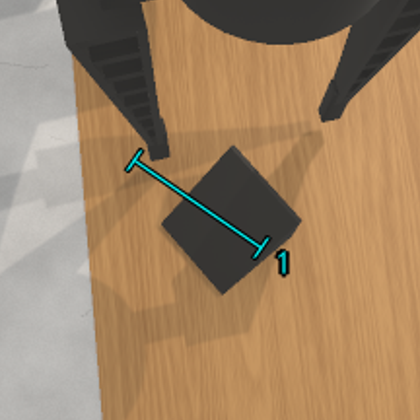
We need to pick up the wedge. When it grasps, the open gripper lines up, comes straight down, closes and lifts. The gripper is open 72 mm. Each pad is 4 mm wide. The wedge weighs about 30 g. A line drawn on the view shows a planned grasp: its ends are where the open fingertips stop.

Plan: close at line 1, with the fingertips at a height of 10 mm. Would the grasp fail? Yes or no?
Yes
